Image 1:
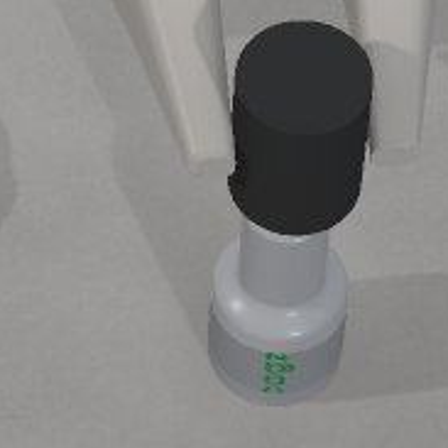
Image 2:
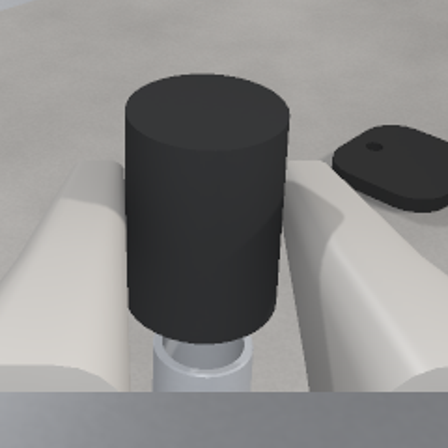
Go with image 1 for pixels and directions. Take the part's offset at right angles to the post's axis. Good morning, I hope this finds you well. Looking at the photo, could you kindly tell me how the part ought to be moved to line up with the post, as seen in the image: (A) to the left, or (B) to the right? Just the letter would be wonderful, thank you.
A

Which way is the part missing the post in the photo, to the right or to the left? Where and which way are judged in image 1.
It's missing it to the right.

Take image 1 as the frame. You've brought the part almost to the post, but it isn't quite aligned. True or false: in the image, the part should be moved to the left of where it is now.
True
